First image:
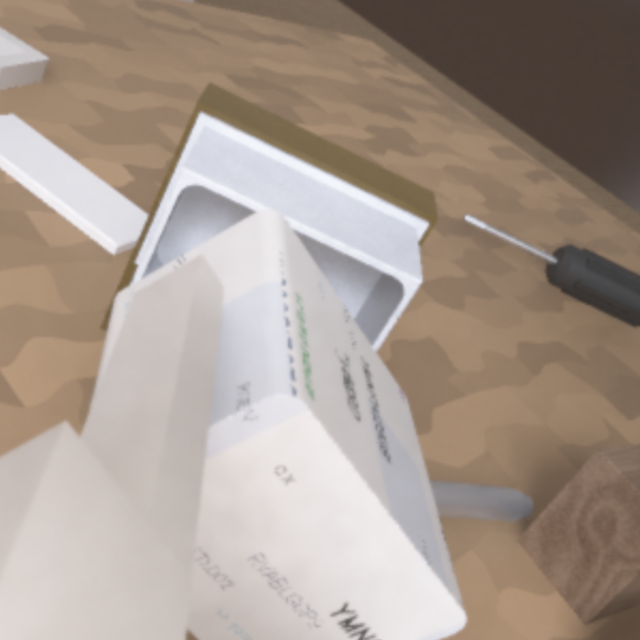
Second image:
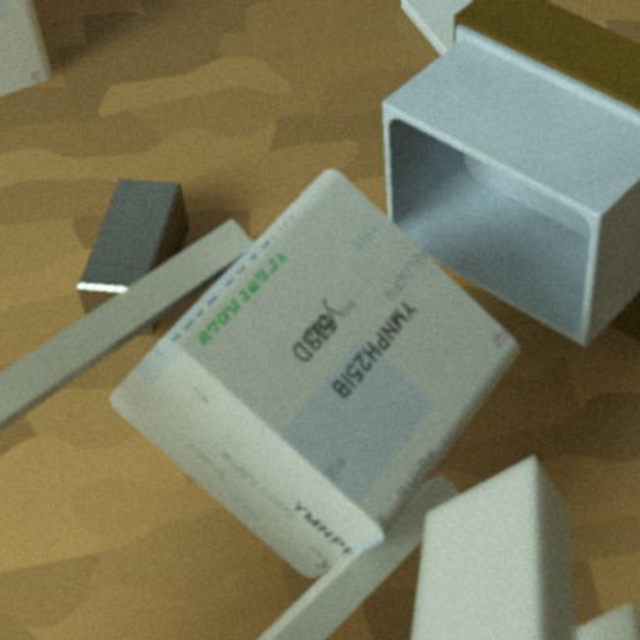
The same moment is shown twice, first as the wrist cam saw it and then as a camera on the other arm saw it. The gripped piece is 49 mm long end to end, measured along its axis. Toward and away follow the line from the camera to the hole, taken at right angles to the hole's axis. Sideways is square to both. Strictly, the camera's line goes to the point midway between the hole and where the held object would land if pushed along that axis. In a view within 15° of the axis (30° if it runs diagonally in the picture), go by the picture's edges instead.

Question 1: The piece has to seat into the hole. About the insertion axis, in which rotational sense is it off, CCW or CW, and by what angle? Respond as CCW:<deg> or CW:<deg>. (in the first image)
CW:33

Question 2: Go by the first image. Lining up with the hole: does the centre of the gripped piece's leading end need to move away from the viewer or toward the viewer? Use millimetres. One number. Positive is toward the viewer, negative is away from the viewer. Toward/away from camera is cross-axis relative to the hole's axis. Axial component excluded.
-6.8

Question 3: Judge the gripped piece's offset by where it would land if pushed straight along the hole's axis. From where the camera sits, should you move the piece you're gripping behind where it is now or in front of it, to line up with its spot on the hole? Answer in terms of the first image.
Behind

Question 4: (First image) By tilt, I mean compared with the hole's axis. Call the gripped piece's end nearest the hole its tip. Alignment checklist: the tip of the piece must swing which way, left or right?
right
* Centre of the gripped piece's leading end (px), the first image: (266, 355)
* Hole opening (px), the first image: (264, 299)
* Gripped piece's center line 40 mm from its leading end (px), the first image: (275, 520)
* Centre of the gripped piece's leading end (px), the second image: (389, 292)
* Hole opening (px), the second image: (484, 227)
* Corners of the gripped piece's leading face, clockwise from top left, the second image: (331, 163), (525, 349), (440, 406), (261, 239)
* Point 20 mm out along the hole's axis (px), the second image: (425, 281)
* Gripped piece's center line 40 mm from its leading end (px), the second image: (271, 432)
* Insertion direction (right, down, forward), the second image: [0.60, -0.61, 0.52]
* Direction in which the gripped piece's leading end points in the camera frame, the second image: [0.48, -0.66, 0.58]
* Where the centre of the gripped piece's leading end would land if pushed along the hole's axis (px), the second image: (488, 203)
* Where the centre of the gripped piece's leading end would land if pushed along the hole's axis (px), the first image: (282, 274)

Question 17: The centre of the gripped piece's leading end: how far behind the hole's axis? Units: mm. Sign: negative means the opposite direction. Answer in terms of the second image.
-6.6

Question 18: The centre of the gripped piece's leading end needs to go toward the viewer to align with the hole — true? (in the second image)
No

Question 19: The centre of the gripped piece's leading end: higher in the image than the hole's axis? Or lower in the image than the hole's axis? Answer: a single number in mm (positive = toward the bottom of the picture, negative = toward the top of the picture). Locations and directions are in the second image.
-3.1

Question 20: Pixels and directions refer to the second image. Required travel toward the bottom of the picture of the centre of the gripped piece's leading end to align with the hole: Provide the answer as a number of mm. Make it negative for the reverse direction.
+3.1
